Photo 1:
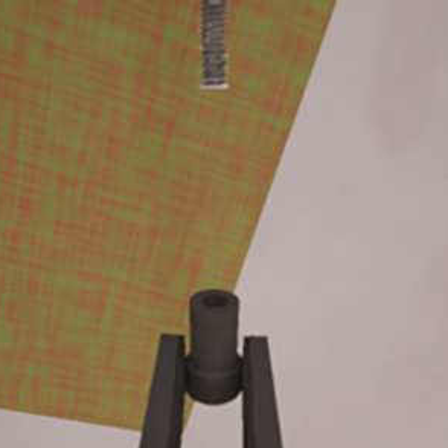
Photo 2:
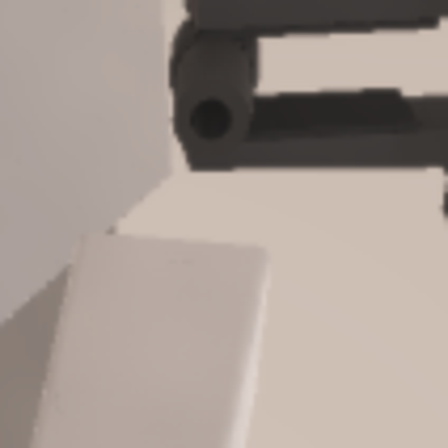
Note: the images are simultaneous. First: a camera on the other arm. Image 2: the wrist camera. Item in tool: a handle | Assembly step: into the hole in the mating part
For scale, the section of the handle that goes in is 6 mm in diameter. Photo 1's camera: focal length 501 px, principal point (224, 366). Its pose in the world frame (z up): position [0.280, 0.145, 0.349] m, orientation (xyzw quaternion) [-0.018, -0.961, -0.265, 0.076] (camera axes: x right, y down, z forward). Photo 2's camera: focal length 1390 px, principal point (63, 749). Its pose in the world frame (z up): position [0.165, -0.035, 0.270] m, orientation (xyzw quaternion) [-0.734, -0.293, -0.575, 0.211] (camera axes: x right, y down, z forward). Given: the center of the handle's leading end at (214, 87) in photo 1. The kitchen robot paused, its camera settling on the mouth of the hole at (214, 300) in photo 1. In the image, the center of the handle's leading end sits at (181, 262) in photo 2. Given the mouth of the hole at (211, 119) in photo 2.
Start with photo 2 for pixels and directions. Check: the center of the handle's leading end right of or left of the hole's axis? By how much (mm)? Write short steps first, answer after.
Tip at (181, 262), hole at (211, 119)
Gap along the axis ≈ 46.7 mm
Pushed straight in, it lands at (193, 122)
Its miss has a component of 17.8 px left
Scale that way ≈ 6.08 px/mm
Offset = 17.8 / 6.08 = 2.9 mm
Answer: left, 2.9 mm
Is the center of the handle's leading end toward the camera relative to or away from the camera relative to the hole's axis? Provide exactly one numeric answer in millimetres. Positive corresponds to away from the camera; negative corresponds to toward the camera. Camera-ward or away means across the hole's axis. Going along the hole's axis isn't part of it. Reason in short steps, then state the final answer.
Photo 2: tip at (181, 262), hole at (211, 119)
Photo 1: tip at (214, 87), hole at (214, 300)
Let g be the gap along the axis, d the offset away from photo 2's camera, and s the offset to the right in photo 2
s ≈ -2.9 mm
In photo 2 it looks 18.8 mm out along the axis: 0.39 g + 0.92 d + 0.01 s = 18.8
In photo 1 it looks 42.4 mm out along the axis: 0.88 g + 0.01 d - 0.48 s = 42.4
Solving: g = 46.6 mm, d = 0.7 mm
Answer: 0.7
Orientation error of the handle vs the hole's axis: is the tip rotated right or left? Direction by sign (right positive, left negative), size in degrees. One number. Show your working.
Tip at (181, 262)
30 mm back along its center line: (155, 383)
If it were straight, that would be at (172, 378)
The difference has a component of 16.4 px left
At about 7.78 px/mm, that's 16.4 / 7.78 = 2.1 mm
Its rear end leans asin(2.1 / 30) = 4° that way, so its tip points right
Answer: 4
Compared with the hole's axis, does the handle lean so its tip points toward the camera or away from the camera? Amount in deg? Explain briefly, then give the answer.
If it were straight, the handle would be seen about 28° from end-on
It's seen about 30° from end-on
Its rear end leans 30 - 28 = 2° away from the camera, so its tip points toward the camera
Answer: toward, 2°
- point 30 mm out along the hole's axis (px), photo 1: (215, 177)
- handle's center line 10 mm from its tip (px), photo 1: (213, 27)
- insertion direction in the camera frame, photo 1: [-0.02, 0.81, 0.59]
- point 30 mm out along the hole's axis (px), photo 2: (205, 205)
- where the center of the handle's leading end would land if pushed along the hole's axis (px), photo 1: (212, 295)
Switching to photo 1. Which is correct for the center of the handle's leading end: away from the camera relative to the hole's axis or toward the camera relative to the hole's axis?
away
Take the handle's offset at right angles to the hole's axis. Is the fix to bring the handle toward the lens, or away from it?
Toward the lens, 2.9 mm.
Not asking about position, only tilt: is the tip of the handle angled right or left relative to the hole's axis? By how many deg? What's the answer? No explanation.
right, 2°
